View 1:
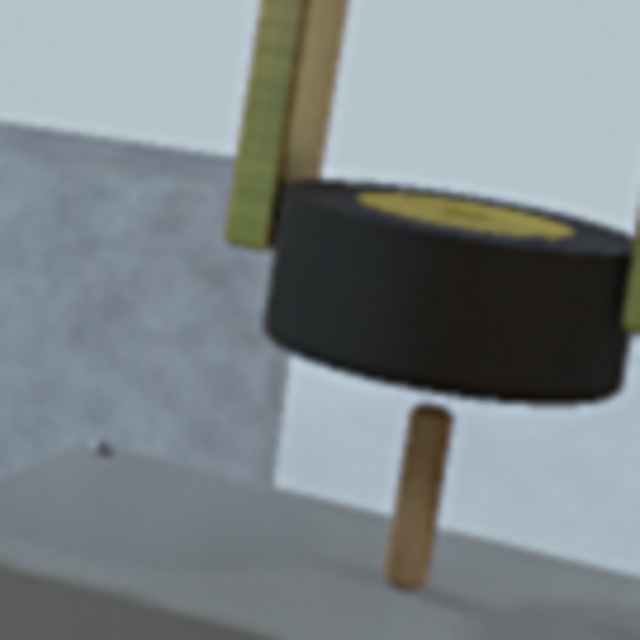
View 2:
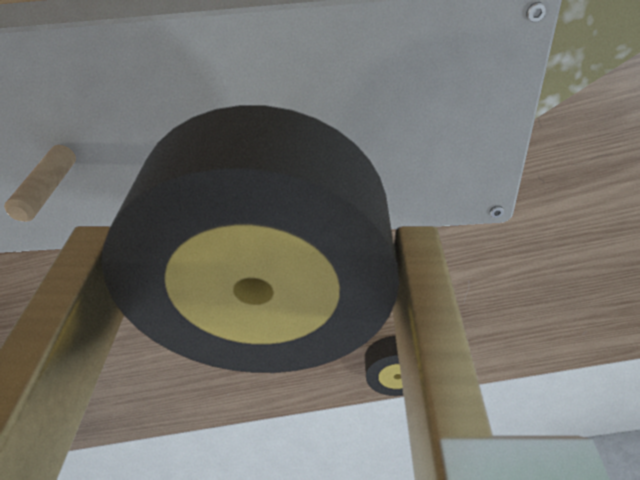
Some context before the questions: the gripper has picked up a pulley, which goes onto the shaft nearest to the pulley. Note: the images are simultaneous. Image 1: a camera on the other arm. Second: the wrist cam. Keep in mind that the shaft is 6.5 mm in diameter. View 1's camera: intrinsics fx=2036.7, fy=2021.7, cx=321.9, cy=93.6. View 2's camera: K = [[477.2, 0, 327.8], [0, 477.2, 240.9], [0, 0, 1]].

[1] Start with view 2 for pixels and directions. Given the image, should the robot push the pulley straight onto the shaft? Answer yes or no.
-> Yes. It's lined up and straight, so push it straight on.
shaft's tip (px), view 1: (433, 406)
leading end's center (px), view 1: (441, 358)
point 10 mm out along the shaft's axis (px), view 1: (444, 337)
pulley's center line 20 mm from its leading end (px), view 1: (464, 220)
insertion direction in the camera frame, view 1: [-0.16, 0.99, 0.07]
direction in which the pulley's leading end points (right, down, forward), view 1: [-0.16, 0.99, 0.07]
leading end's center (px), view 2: (265, 217)
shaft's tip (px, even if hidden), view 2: (268, 197)
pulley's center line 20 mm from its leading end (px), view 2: (253, 288)
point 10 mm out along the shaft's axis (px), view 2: (263, 226)
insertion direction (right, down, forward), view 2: [0.00, -0.66, 0.75]
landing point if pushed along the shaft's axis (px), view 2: (268, 197)
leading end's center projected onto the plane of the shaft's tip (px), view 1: (433, 406)
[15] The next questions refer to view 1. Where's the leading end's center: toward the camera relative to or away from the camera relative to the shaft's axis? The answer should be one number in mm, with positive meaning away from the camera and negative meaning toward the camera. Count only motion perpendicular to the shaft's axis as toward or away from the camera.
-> 0
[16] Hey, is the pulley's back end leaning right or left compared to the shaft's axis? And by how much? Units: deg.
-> 0°
